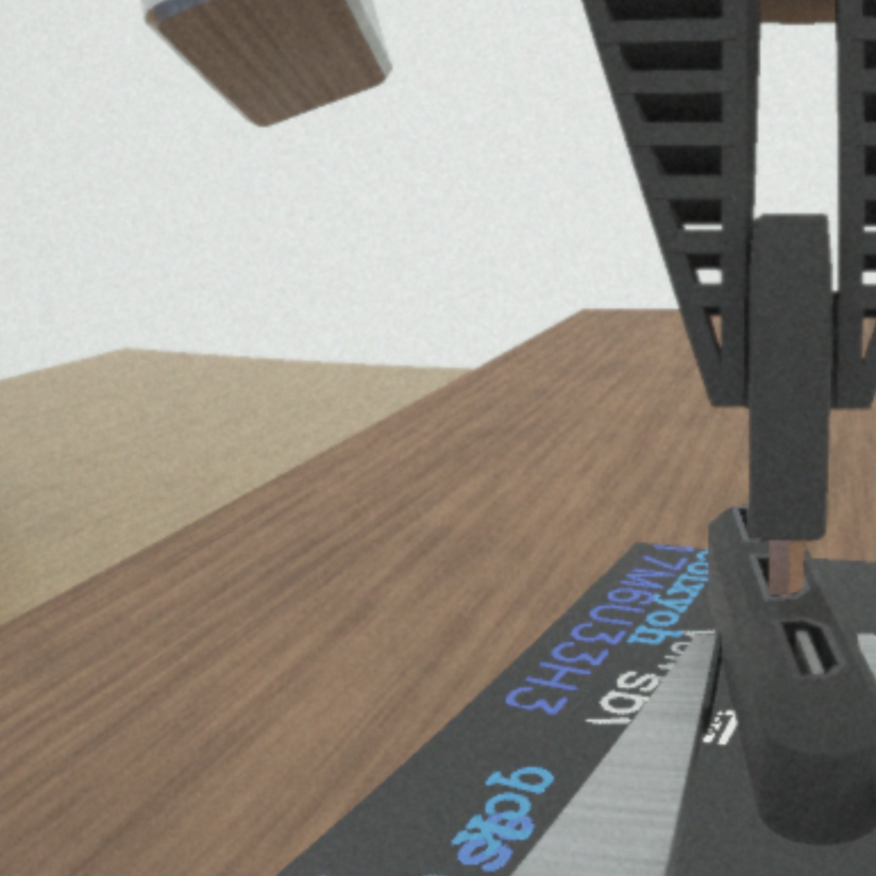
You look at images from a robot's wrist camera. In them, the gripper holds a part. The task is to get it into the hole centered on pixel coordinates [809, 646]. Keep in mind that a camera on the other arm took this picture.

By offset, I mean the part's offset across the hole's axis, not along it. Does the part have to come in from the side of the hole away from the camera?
Yes
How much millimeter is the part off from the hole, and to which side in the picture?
3.3 mm to the left
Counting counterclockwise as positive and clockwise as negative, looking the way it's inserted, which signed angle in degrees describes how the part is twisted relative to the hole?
-13°
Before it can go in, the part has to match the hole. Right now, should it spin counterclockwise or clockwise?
counterclockwise
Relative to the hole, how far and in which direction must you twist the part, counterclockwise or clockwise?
Twist it 13° counterclockwise.
